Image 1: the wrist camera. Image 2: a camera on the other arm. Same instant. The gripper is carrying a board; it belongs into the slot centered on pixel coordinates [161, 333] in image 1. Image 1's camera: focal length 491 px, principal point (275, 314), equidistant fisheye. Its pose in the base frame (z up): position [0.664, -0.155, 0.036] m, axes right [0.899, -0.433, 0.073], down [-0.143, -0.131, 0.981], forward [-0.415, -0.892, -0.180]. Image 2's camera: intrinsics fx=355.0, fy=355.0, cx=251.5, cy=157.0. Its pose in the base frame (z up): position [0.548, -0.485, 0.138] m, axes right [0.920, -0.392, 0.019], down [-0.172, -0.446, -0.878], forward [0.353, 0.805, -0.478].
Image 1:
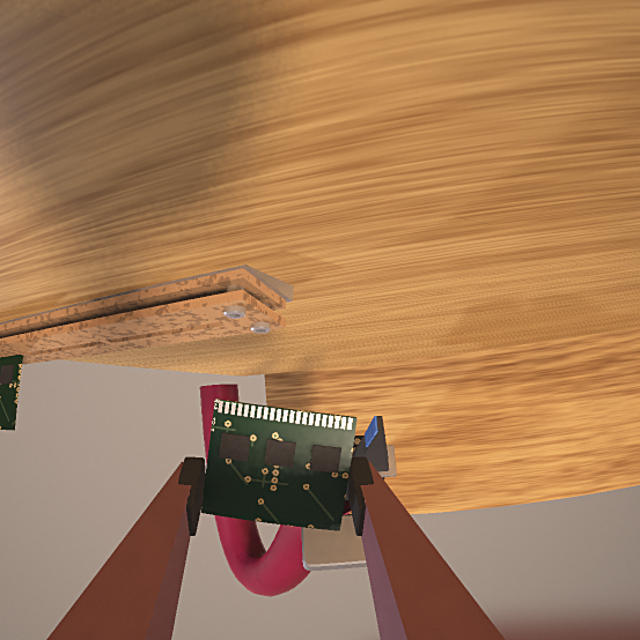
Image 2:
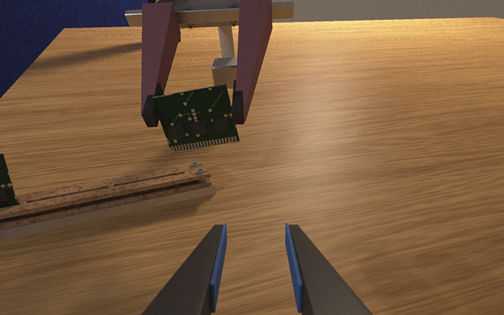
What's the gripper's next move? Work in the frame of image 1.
Swing the board's rear end 6° right and 14° to the near side, pivoting on its leading end. Roll it 26° counterclockwise, as seen from its rear end. Shift the board 39.7 mm left. Then push it straight in.

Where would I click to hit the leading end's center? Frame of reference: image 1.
(286, 408)

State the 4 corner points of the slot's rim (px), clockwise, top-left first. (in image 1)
(106, 340), (218, 322), (225, 325), (113, 342)

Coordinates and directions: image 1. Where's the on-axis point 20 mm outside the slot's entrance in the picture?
(156, 395)

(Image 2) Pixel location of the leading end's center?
(205, 146)

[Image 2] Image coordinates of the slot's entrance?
(150, 178)

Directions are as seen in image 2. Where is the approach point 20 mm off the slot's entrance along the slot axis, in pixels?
(146, 150)

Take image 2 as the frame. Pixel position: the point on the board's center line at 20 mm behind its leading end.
(196, 117)

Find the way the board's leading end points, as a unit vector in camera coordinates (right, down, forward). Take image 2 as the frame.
[0.19, 0.83, 0.53]

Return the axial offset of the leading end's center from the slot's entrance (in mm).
22.7

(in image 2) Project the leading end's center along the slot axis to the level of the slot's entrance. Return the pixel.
(208, 179)

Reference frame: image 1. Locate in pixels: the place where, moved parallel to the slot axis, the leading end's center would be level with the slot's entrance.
(286, 337)
